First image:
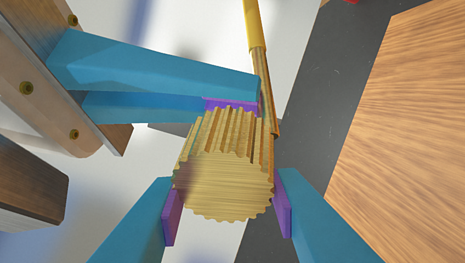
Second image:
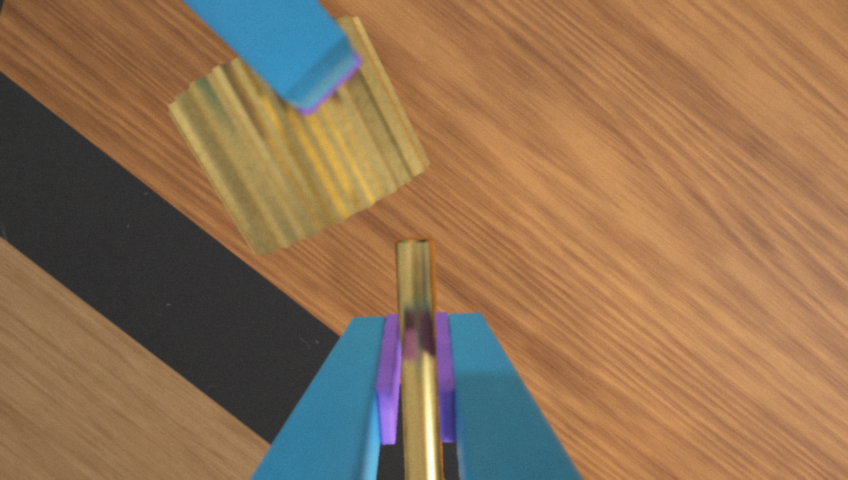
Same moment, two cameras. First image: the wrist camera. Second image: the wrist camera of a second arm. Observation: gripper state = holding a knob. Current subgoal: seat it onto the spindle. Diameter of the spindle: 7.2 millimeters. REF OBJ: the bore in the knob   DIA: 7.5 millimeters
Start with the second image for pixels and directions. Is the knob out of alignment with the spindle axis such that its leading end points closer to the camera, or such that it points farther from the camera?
farther
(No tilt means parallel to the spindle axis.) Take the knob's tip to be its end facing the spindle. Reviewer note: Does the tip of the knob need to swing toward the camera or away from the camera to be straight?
The tip needs to swing 7.9° toward the camera.
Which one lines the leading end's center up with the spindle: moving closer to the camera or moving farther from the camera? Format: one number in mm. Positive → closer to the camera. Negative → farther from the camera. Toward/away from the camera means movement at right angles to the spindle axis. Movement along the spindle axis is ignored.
-14.2
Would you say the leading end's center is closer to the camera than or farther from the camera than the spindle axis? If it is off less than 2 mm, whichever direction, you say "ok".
closer
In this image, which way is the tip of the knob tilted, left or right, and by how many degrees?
Right, 24.8 degrees
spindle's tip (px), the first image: (270, 137)
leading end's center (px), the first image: (231, 142)
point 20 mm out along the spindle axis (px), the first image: (277, 186)
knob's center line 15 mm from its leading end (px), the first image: (225, 172)
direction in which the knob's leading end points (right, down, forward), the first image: [0.12, -0.58, 0.81]
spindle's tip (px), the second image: (414, 238)
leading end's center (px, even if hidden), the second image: (343, 206)
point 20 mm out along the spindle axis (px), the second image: (409, 126)
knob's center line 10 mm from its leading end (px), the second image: (310, 145)
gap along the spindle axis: 6.5 mm
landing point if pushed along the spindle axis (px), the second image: (345, 249)
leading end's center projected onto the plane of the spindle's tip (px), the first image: (230, 126)
